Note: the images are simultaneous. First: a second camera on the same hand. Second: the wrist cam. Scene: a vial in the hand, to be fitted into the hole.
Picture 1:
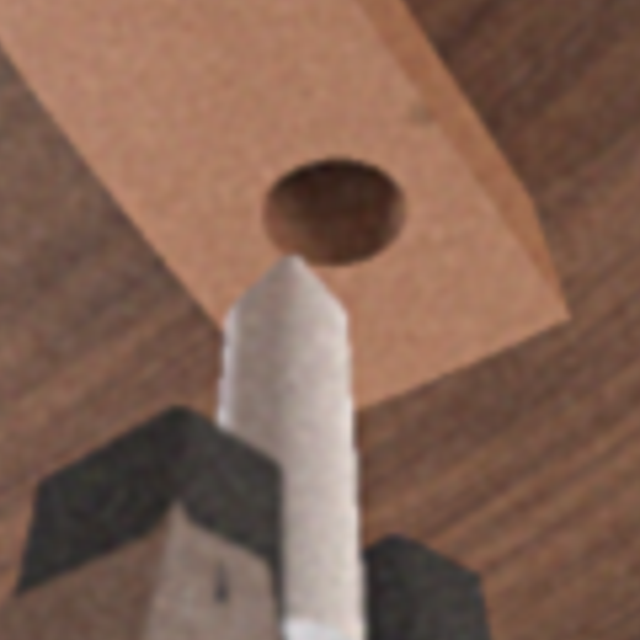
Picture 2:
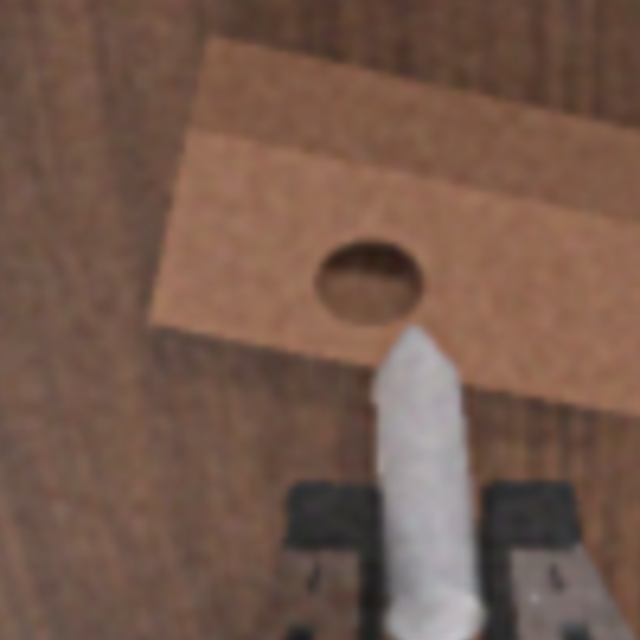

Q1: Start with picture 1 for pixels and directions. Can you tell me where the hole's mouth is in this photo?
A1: (334, 214)

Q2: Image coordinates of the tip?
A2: (288, 264)

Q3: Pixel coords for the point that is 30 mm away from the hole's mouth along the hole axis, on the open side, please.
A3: (355, 459)

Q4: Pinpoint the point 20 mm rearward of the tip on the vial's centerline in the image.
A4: (285, 435)

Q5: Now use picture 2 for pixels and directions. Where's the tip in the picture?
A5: (413, 334)

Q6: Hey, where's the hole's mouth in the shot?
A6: (369, 284)

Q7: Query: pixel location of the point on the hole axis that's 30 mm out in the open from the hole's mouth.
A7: (367, 472)

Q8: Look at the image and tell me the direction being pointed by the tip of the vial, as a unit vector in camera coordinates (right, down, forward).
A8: [-0.03, -0.53, 0.85]

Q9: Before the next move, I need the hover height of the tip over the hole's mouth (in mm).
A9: 10.3 mm

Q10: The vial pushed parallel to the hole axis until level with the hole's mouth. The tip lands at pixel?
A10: (411, 276)

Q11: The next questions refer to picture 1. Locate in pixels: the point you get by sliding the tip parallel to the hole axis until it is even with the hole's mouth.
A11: (286, 192)

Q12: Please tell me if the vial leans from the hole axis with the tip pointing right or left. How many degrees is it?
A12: right, 1 deg

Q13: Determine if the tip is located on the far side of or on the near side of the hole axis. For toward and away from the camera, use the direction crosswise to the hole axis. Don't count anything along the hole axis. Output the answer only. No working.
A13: near side

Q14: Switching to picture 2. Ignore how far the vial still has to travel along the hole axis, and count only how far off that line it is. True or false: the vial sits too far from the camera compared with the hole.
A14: False

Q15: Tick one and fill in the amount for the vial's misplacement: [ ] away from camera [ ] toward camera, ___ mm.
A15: Toward camera, 1.2 mm
